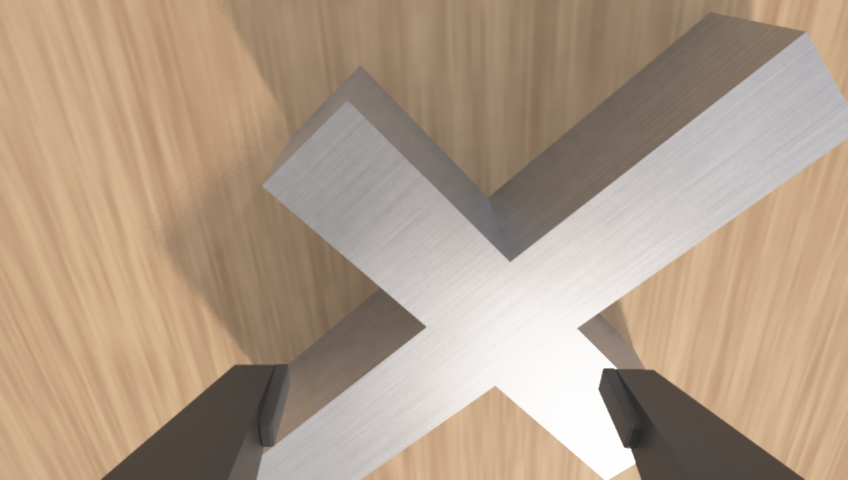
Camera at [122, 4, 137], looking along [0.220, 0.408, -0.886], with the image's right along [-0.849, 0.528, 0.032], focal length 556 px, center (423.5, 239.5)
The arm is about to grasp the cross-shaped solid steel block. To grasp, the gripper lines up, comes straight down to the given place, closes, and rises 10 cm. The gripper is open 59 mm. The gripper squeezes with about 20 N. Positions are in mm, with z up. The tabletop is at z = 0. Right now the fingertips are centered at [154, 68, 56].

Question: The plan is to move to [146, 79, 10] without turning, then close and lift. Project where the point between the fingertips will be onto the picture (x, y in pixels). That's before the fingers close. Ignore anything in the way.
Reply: [481, 273]

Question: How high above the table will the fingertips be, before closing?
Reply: 10 mm

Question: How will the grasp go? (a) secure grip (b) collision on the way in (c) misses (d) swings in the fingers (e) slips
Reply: a
